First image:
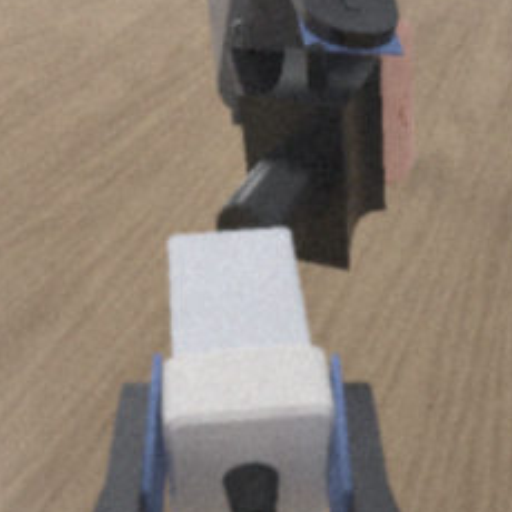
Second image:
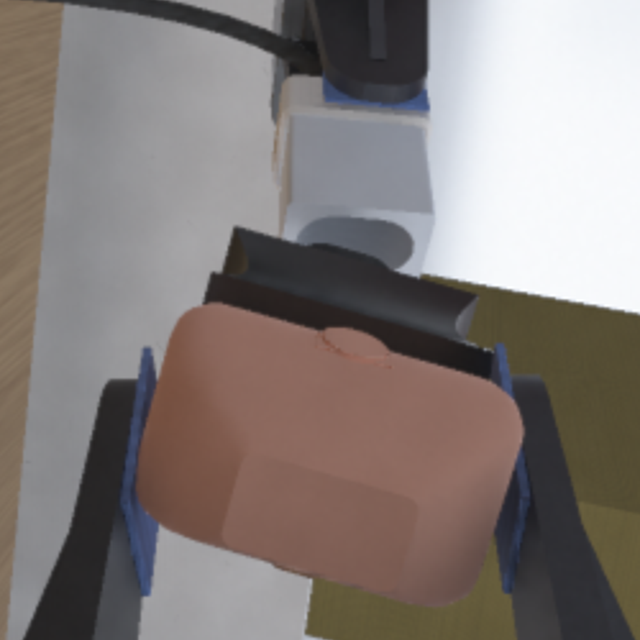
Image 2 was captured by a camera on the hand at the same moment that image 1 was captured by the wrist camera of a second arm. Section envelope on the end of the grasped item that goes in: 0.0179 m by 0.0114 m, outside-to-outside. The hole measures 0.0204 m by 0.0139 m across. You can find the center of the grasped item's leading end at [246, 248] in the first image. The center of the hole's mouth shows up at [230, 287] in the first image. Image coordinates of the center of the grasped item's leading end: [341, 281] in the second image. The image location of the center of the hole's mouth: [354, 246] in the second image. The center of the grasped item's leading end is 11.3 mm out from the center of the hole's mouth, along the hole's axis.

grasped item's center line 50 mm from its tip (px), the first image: [348, 115]
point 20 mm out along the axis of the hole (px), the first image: [221, 201]
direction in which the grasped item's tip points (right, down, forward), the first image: [-0.43, 0.44, -0.78]
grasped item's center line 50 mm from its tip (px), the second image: [329, 413]
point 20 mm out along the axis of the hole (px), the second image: [359, 341]
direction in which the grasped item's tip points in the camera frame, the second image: [0.06, -0.10, 0.99]
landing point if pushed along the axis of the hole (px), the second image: [339, 230]
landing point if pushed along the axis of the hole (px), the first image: [252, 299]

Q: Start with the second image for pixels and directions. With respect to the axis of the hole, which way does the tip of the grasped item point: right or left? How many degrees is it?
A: right, 2°

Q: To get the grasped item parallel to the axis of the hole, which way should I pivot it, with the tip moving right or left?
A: left

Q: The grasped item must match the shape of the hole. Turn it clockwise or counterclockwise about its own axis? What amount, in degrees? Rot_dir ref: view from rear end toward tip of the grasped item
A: counterclockwise, 7°

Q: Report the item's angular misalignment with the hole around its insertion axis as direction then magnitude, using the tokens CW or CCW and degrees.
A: CW 7

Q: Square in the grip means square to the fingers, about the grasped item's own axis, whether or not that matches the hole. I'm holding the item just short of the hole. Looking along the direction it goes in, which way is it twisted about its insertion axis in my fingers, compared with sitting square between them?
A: Clockwise

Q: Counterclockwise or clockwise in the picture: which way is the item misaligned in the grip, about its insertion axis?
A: clockwise

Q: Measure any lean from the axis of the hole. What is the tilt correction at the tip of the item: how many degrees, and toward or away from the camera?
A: 32° toward the camera

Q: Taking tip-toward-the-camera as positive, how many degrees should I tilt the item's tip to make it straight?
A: 32 degrees

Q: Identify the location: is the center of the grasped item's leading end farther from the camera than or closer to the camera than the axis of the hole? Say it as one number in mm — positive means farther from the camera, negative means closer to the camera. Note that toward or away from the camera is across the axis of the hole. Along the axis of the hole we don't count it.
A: -4.1

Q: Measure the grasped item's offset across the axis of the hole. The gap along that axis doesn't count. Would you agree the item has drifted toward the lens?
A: Yes
